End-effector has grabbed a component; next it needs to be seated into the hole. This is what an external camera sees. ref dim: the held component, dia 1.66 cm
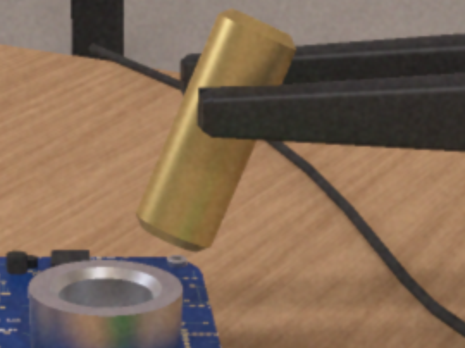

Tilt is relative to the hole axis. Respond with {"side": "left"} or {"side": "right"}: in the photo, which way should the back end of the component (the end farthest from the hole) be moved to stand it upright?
{"side": "left"}
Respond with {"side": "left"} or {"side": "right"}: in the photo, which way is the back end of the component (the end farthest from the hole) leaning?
{"side": "right"}
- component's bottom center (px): (169, 238)
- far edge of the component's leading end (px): (167, 232)
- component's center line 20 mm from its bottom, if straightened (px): (170, 140)
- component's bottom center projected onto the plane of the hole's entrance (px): (169, 296)
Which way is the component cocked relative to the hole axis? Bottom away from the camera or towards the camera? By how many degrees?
10° towards
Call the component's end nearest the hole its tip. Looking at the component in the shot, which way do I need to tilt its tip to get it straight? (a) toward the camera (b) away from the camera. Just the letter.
b
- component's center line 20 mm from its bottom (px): (209, 145)
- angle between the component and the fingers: 67°
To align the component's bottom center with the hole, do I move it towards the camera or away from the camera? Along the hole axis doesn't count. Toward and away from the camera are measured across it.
away
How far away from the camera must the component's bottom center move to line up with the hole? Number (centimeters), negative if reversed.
0.47
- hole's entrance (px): (105, 287)
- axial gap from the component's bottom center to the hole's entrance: 1.23 cm
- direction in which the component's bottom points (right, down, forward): [-0.41, 0.87, 0.29]
